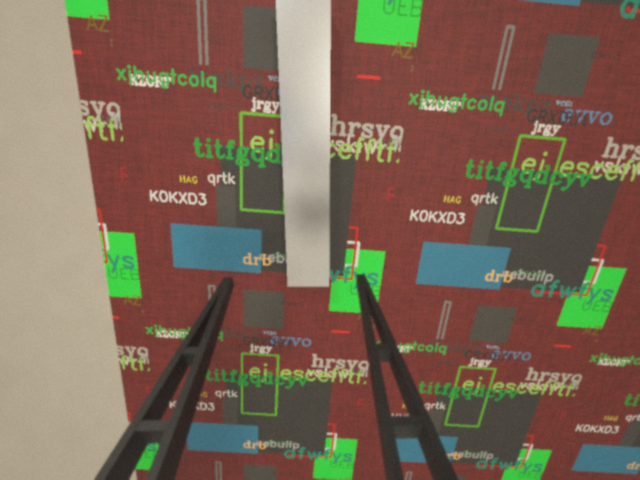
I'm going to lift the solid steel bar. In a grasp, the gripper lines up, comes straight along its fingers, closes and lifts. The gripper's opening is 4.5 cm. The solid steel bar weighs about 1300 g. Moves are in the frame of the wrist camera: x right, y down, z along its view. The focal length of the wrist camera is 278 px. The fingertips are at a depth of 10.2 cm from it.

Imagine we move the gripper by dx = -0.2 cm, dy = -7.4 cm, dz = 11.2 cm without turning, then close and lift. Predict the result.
It's held firmly, and lifts cleanly.
